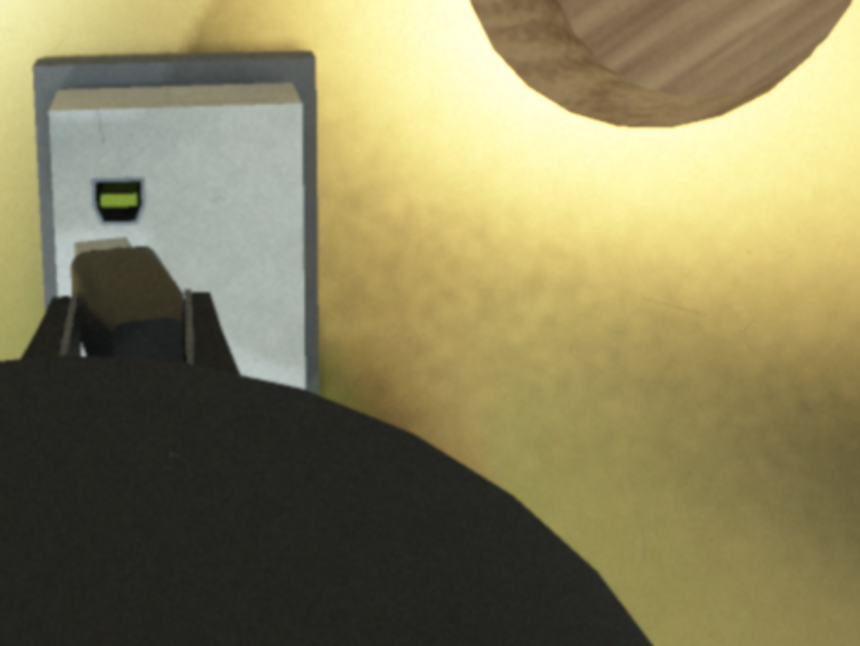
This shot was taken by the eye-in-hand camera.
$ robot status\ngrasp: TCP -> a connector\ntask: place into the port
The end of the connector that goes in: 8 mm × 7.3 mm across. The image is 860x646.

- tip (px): (101, 262)
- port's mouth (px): (118, 201)
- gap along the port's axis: 3.33 cm
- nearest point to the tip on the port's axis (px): (109, 267)
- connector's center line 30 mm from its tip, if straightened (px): (88, 343)

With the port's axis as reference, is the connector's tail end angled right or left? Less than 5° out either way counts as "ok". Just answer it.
right

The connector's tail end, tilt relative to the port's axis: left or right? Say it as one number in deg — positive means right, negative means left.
12.2

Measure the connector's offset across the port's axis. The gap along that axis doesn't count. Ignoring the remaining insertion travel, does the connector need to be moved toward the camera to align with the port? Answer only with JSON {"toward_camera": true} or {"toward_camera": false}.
{"toward_camera": false}

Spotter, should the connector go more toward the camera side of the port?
No

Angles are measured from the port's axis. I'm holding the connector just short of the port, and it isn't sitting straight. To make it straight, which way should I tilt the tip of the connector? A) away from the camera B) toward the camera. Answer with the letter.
B
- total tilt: 12.6°
